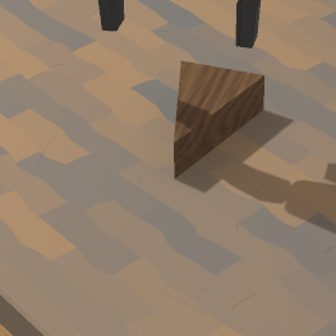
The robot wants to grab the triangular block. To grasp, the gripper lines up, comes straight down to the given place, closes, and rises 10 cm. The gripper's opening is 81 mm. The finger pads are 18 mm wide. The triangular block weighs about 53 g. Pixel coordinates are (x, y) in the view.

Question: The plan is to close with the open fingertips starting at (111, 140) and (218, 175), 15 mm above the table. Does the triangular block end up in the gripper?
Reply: Yes.
